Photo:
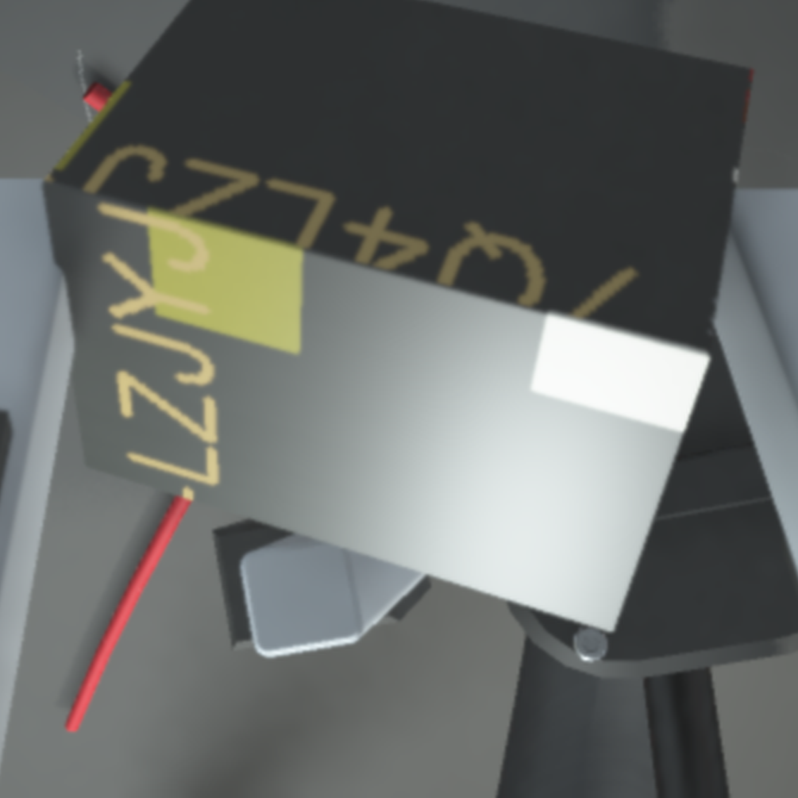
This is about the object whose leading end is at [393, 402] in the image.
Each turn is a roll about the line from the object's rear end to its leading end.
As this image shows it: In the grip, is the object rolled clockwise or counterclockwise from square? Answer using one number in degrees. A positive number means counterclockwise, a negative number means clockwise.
-20
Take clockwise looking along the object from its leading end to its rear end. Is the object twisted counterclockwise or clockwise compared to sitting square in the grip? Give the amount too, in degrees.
counterclockwise, 20°
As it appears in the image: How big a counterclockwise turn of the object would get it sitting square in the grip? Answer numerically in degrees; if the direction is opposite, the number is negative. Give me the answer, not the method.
20
